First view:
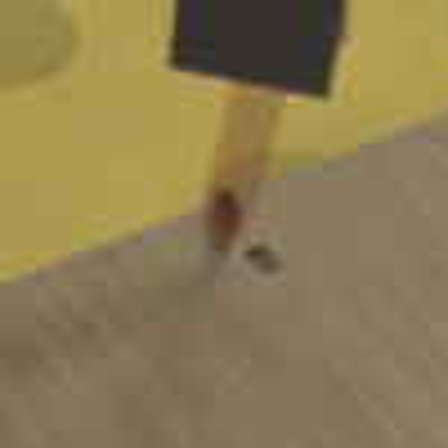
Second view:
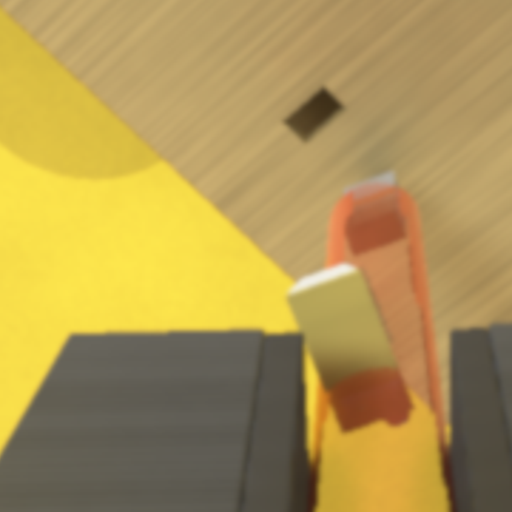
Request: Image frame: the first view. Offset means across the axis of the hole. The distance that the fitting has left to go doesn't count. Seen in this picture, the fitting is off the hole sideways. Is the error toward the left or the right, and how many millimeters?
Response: Toward the left, 6.8 mm
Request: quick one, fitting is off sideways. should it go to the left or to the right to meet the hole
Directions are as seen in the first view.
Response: to the right
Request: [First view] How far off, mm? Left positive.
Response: 6.8 mm
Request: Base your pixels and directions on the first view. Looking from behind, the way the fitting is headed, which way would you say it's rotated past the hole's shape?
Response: Clockwise.
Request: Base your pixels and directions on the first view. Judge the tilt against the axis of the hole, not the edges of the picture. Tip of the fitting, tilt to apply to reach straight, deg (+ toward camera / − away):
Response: 5°
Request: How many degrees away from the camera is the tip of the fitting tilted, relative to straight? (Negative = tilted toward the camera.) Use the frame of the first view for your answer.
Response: 5°
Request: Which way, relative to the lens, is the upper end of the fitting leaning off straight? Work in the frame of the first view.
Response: Toward the lens
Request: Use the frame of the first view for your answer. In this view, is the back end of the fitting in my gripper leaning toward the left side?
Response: No
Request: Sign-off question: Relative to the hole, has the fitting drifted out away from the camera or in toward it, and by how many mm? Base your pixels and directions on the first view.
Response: In toward the camera, 3.9 mm
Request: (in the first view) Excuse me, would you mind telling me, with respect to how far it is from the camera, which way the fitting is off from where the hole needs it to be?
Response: Too near the camera
